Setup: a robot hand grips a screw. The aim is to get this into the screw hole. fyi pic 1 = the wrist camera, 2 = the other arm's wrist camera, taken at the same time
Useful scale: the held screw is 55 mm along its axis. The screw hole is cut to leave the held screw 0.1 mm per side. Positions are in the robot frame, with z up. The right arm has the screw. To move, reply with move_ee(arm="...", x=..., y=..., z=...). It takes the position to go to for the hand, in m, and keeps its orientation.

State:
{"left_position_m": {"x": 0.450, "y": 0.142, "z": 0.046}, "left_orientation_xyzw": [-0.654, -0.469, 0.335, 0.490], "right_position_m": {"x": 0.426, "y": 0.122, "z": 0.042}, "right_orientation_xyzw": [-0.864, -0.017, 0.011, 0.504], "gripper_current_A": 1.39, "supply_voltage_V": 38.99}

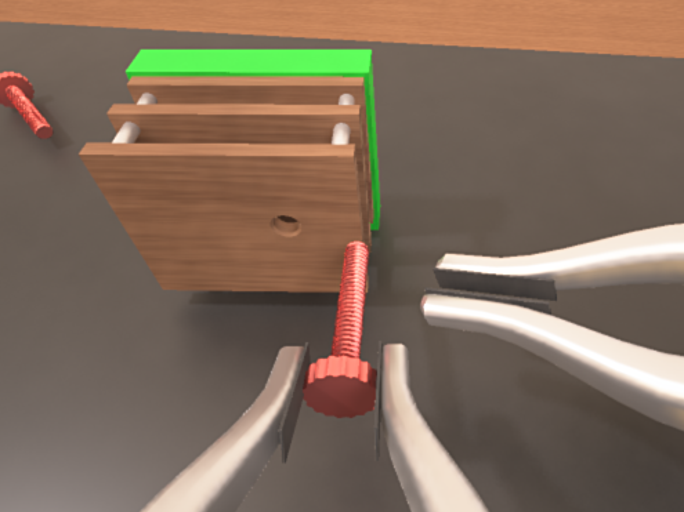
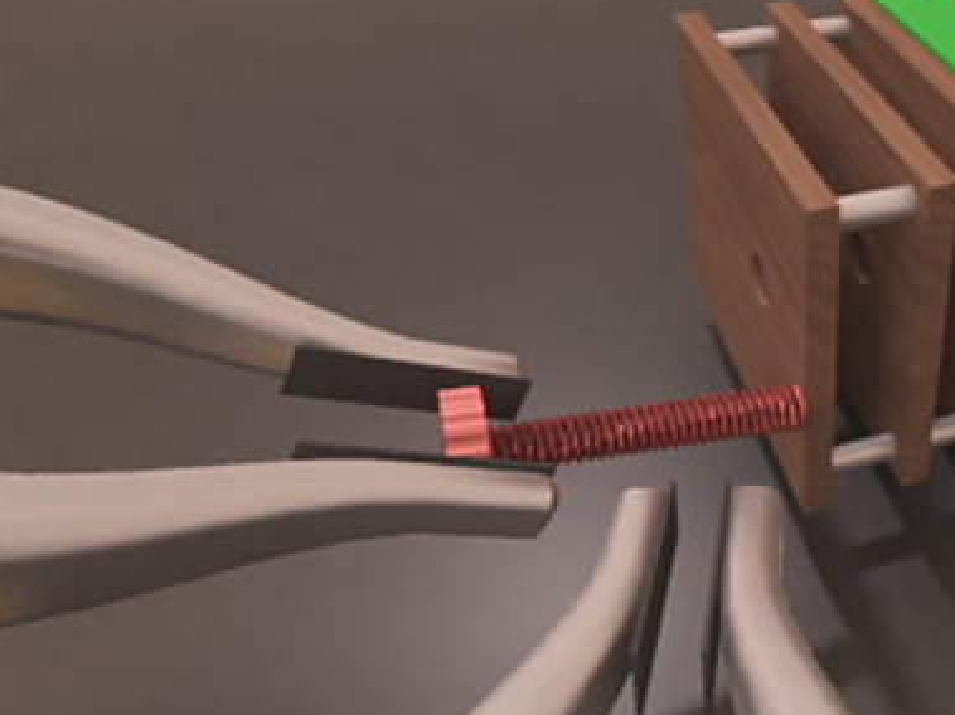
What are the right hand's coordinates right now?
{"x": 0.426, "y": 0.122, "z": 0.042}

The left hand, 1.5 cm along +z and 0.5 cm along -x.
move_ee(arm="left", x=0.445, y=0.142, z=0.061)
